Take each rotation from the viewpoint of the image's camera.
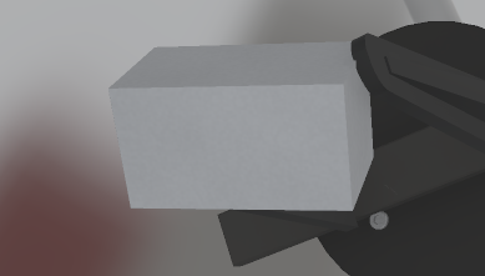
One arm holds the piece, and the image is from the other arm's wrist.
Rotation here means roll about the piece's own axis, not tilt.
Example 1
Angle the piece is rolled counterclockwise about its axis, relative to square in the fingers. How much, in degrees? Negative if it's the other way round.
-23
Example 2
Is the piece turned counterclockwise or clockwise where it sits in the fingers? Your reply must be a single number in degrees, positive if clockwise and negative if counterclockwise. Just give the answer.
+23
